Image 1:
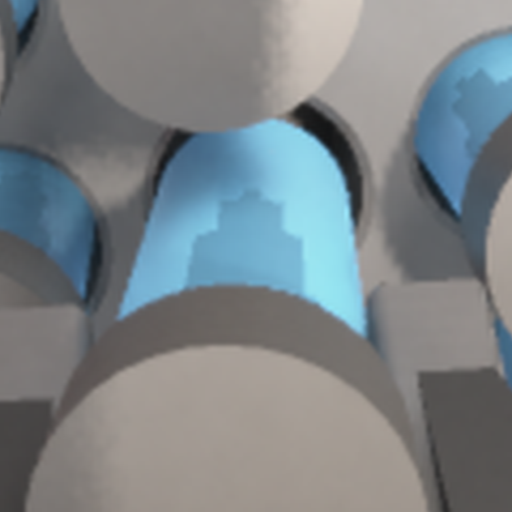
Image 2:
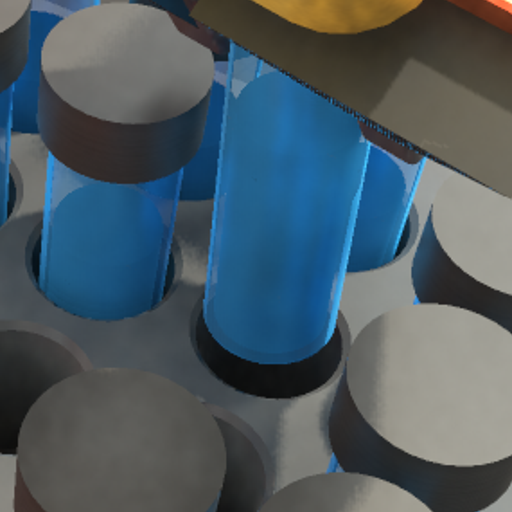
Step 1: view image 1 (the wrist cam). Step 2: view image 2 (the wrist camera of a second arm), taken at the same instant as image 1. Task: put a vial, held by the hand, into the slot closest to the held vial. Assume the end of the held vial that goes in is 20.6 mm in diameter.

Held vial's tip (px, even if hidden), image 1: [252, 208]

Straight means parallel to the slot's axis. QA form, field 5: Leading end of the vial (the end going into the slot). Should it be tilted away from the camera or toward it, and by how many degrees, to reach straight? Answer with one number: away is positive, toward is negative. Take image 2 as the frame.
2°

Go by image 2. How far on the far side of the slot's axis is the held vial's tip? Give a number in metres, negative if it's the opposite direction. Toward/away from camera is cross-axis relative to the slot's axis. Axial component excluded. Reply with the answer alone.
0.000

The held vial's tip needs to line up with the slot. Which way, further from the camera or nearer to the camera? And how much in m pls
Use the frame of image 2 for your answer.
0.000 m
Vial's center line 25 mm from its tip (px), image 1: [247, 278]
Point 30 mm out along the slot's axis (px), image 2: [303, 205]

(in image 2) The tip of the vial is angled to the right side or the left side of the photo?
It is angled to the right side.

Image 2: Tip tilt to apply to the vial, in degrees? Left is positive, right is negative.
+4°
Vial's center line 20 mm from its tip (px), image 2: [282, 227]
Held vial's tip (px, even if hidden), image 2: [268, 317]
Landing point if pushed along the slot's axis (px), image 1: [251, 199]

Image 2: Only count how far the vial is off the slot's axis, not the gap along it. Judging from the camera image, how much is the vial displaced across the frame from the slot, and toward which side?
1 mm toward the left

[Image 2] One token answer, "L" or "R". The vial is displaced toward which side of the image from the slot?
L
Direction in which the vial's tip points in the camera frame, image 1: [0.03, -0.20, 0.98]
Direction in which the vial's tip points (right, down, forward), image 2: [0.00, 0.64, 0.77]
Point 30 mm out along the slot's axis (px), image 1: [276, 279]
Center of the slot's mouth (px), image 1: [258, 198]
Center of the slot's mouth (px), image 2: [270, 334]
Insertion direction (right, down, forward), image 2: [-0.06, 0.60, 0.80]
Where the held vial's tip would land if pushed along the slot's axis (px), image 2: [265, 331]
